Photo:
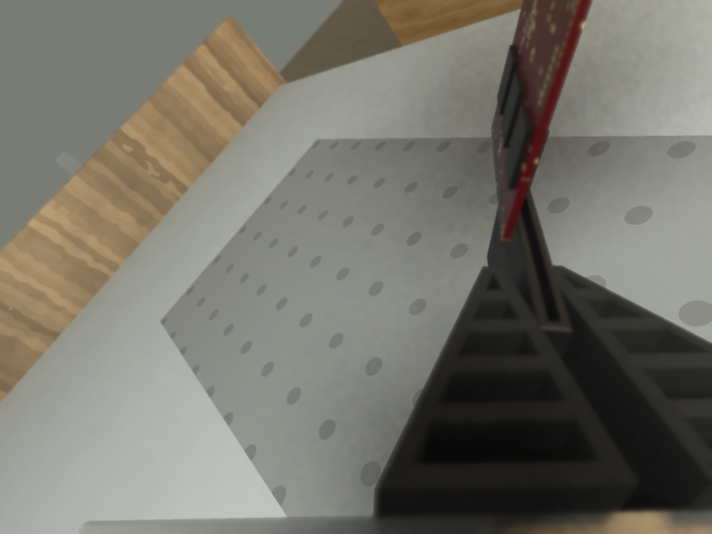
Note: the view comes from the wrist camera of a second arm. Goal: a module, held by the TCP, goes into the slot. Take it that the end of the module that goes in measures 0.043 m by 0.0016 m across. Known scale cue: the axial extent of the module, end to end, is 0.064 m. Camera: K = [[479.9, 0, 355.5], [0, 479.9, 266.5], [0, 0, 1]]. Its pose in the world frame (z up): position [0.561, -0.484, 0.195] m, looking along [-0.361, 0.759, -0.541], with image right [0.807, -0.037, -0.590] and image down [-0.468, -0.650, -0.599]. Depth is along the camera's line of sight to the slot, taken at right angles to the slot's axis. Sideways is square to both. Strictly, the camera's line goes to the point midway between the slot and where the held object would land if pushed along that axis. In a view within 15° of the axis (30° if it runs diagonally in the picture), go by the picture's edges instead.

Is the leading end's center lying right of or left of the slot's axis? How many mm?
Left, 9.2 mm
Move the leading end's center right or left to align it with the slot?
Right
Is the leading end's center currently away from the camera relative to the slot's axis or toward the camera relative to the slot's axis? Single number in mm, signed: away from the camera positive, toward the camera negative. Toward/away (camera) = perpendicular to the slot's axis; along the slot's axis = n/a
17.4
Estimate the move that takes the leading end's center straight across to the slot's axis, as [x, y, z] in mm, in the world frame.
[1.2, -19.6, -0.9]
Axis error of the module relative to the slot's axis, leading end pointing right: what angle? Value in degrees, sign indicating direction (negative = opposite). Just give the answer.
-3
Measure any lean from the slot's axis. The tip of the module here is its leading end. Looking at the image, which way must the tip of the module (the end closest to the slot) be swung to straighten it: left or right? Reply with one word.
right
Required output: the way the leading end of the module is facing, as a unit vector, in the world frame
[-0.61, 0.07, -0.79]
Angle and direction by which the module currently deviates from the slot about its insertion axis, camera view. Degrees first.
2° clockwise
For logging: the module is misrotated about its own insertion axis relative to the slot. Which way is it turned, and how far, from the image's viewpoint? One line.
clockwise 2 degrees
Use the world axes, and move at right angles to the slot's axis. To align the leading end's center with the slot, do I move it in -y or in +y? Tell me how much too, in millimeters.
-y, 19.6 mm
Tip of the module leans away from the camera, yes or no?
Yes
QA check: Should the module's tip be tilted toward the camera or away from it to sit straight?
The tip should be tilted 3° toward the camera.
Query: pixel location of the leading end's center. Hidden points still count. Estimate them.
(498, 177)
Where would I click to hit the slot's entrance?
(532, 237)
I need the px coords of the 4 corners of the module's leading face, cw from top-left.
(490, 129), (497, 130), (509, 241), (500, 240)
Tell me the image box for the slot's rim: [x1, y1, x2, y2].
[512, 179, 561, 321]
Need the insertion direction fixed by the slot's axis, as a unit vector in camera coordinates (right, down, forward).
[0.00, 0.76, 0.65]
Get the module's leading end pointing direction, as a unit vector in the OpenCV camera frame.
[-0.03, 0.71, 0.70]
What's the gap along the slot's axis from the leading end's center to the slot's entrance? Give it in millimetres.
1.6 mm
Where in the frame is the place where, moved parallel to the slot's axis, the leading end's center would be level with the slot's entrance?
(497, 184)
